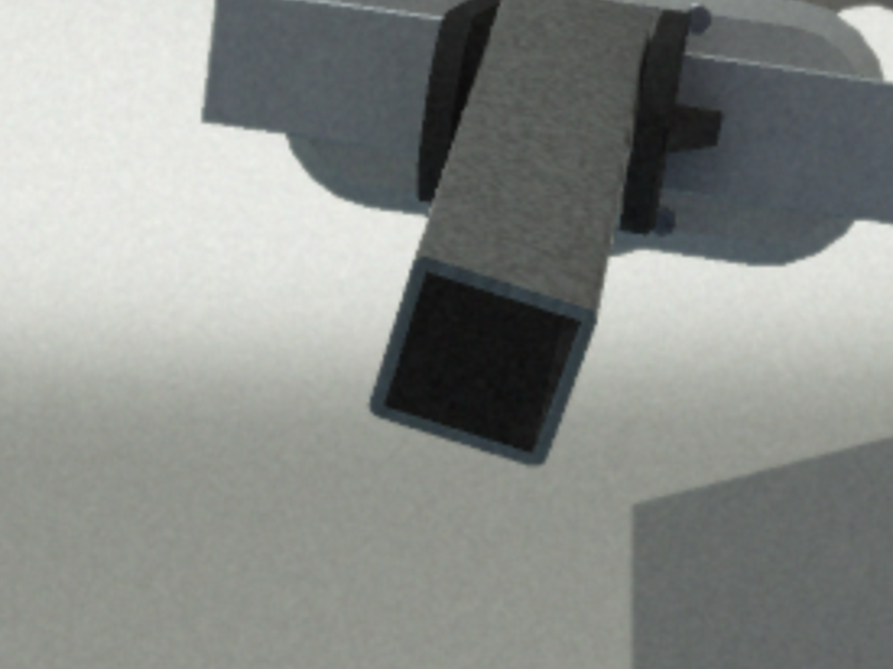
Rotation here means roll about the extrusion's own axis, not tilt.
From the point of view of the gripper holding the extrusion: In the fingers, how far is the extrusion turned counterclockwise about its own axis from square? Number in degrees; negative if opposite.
+10
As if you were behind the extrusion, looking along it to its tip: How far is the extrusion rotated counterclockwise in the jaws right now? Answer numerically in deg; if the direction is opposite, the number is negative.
+10
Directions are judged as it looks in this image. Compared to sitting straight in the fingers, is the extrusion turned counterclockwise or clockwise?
Clockwise
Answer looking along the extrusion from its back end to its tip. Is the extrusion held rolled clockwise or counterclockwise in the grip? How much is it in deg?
Counterclockwise, 10°
